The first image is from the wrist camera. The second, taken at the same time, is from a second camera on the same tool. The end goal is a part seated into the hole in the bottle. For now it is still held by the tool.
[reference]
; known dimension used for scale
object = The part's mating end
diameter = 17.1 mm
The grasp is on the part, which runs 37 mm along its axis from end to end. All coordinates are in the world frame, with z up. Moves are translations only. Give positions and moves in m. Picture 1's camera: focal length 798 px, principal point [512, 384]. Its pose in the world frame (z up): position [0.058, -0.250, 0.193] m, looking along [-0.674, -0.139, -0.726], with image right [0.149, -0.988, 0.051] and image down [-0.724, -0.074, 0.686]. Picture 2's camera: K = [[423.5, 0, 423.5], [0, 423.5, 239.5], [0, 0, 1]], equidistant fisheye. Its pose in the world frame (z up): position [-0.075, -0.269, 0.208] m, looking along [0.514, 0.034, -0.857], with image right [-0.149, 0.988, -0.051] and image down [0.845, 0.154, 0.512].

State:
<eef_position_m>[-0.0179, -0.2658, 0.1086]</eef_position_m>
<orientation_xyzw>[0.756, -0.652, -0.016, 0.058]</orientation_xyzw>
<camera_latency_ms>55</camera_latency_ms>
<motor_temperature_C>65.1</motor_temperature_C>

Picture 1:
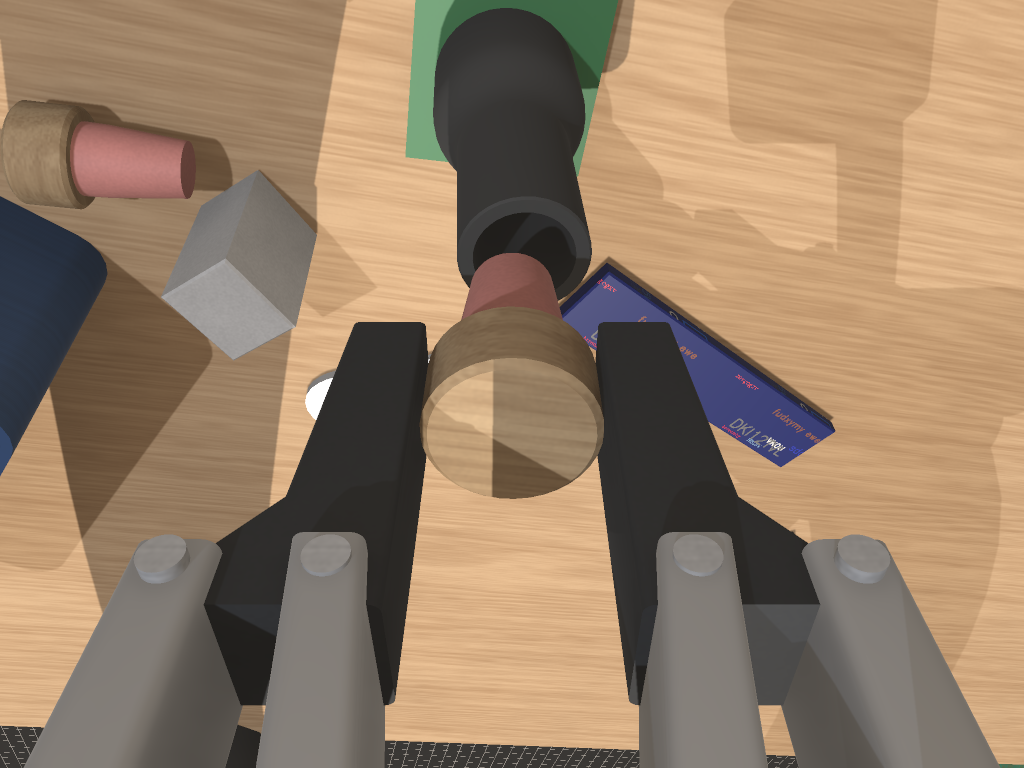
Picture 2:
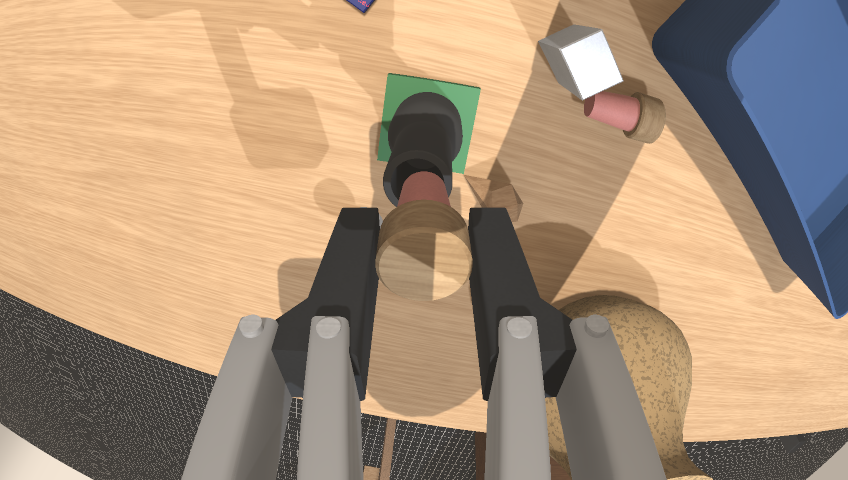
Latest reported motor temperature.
65.1 C
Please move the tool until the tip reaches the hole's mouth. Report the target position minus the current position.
[0.0014, -0.0024, -0.0077]
